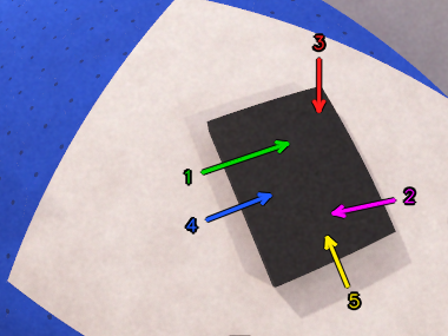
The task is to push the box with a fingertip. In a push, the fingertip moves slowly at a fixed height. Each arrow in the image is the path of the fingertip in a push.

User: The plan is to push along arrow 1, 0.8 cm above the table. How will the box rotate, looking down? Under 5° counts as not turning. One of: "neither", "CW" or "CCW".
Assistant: CW
